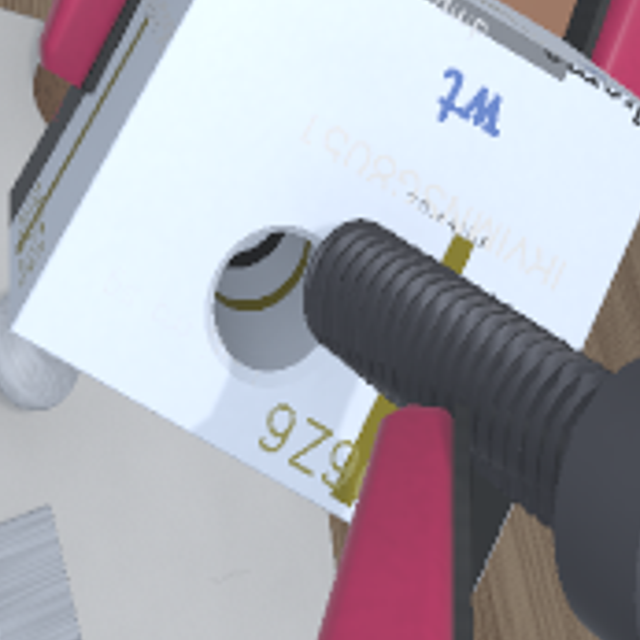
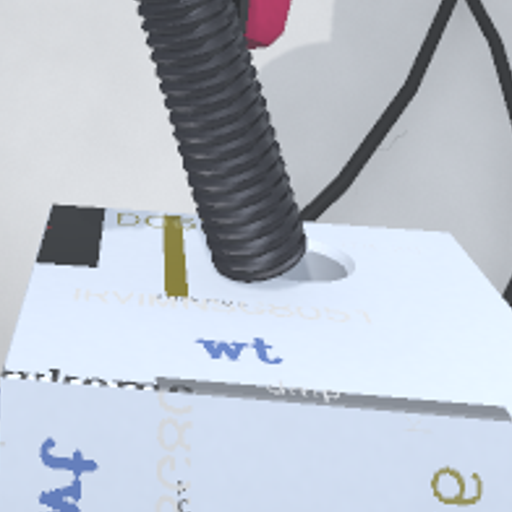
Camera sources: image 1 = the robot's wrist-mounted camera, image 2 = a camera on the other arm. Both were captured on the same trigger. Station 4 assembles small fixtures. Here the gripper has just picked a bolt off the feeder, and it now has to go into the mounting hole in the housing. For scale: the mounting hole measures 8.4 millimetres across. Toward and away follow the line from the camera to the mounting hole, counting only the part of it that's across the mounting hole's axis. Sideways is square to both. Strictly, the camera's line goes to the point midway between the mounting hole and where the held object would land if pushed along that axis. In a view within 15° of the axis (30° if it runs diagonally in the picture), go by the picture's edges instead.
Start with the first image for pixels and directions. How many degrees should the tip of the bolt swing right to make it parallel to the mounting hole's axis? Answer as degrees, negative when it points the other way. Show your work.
Tip at (348,282)
20 mm back along its center line: (552,427)
If it were straight, that would be at (435,452)
The difference has a component of 121.0 px right
At about 19.15 px/mm, that's 121.0 / 19.15 = 6.3 mm
Its back end leans asin(6.3 / 20) = 18° that way, so its tip points left
=> +18
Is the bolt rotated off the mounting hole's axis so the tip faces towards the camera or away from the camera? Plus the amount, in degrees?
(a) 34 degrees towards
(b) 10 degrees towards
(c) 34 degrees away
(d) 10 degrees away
b
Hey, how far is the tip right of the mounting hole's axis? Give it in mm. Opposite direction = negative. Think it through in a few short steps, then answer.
Tip at (348,282), mounting hole at (276,305)
Gap along the axis ≈ 1.4 mm
Pushed straight in, it lands at (344,272)
Its miss has a component of 76.0 px right
Scale that way ≈ 15.6 px/mm
Offset = 76.0 / 15.6 = 4.9 mm
=> +4.9
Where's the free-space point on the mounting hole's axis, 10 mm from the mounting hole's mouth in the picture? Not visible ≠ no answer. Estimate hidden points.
(306,383)
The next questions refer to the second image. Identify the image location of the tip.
(260,253)
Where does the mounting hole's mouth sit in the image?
(294,257)
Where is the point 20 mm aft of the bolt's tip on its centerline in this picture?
(187,11)
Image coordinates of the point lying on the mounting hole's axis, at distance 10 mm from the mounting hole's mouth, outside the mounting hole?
(294,129)
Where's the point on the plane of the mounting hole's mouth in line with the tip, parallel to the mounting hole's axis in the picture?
(260,273)
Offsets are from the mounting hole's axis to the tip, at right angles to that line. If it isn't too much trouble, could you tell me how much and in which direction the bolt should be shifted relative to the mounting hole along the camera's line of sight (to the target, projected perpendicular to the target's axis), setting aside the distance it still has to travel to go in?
4.1 mm away from the camera
